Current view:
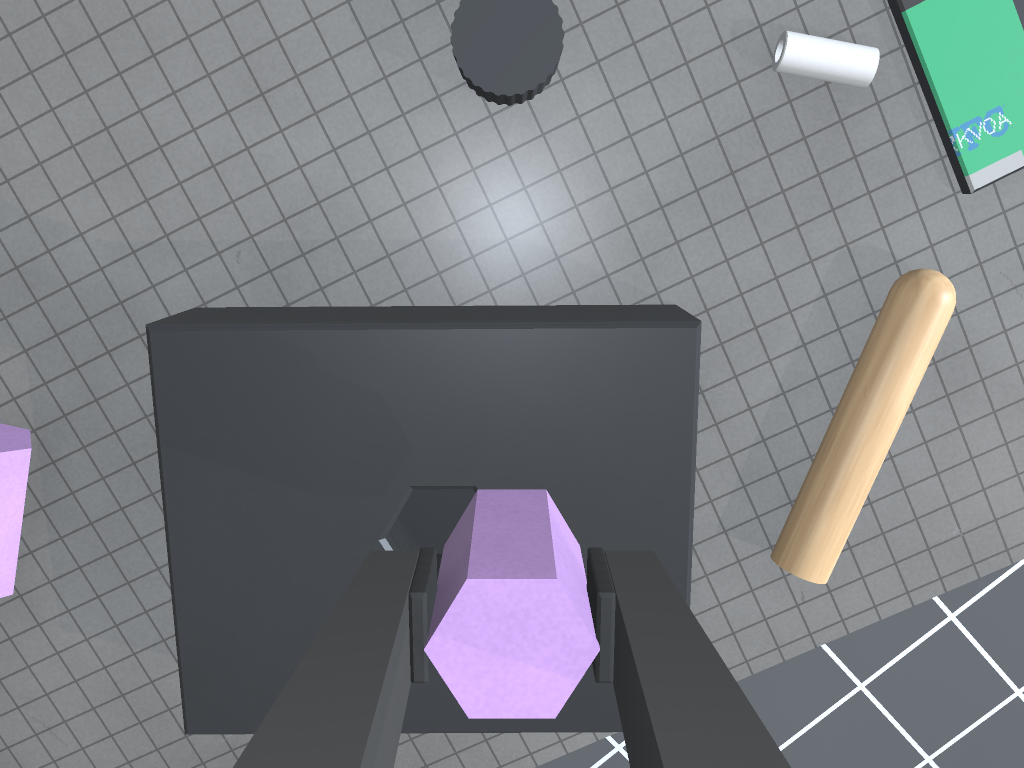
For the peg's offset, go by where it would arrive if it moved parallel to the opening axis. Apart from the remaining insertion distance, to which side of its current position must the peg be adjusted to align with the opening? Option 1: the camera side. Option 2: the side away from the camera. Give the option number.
2
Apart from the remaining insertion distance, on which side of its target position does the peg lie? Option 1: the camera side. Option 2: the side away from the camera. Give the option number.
1
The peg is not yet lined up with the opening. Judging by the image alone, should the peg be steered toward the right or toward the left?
Toward the left
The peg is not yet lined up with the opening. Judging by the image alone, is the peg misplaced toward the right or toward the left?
Toward the right
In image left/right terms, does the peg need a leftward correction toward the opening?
Yes
